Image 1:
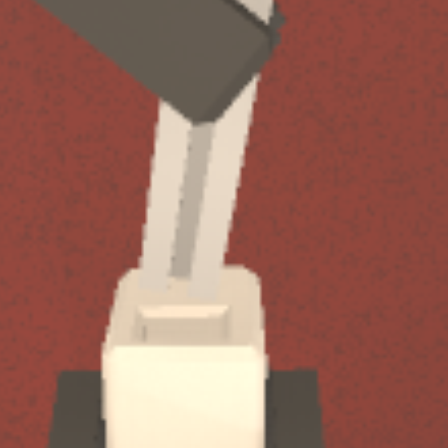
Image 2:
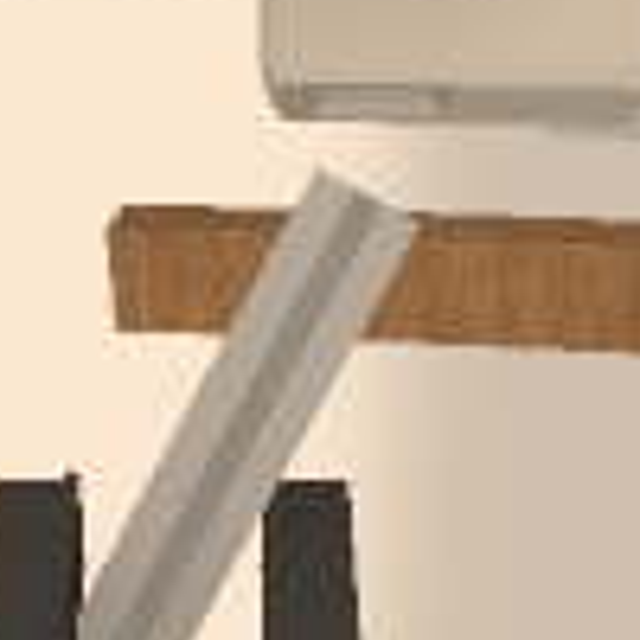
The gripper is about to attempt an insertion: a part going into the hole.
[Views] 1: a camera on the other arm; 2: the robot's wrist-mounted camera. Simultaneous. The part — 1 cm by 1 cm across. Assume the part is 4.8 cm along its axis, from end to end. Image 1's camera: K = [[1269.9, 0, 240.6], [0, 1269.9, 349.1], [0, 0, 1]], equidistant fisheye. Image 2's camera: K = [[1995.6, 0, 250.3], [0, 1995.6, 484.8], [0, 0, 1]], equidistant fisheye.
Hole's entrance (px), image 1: (181, 322)
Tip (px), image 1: (181, 266)
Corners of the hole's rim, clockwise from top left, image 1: (144, 309), (221, 308), (221, 336), (140, 337)
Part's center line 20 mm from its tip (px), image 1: (199, 150)
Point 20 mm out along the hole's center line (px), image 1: (178, 175)
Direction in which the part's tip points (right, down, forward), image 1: [-0.14, 0.63, 0.76]
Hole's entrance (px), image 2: (378, 103)
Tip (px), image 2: (367, 194)
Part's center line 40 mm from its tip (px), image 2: (154, 587)
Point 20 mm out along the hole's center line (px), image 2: (376, 329)
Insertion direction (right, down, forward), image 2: [0.01, -1.00, 0.01]
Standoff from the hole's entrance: 8 mm
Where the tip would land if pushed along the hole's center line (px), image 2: (368, 103)
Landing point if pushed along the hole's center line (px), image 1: (183, 325)

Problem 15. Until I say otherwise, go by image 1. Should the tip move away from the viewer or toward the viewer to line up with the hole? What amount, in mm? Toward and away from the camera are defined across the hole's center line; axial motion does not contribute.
Away, 1 mm

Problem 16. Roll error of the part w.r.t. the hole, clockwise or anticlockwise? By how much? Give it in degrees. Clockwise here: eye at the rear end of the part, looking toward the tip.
Clockwise, 4 degrees

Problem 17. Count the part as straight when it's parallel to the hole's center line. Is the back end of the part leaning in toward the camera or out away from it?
toward

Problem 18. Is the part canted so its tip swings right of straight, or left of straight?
Left

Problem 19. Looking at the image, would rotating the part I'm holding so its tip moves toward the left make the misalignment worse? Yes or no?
Yes

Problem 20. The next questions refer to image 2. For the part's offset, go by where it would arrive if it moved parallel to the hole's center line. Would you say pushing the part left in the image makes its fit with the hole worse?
Yes

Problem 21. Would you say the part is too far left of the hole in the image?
Yes
